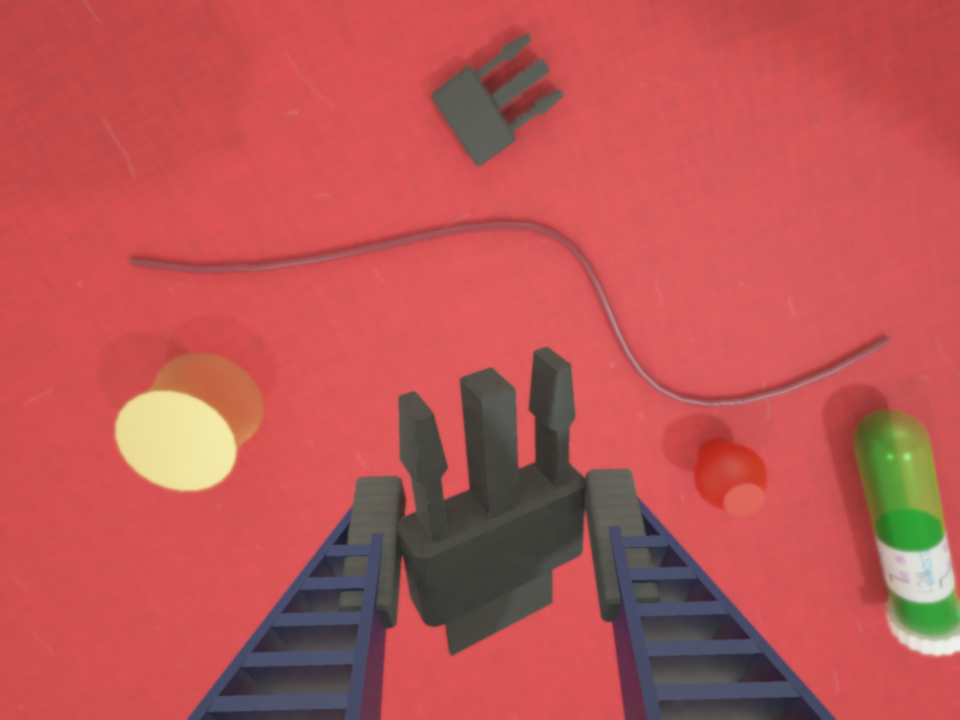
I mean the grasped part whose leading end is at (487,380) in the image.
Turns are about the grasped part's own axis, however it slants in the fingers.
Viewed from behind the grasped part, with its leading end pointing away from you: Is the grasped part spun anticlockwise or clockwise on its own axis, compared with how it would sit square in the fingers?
clockwise
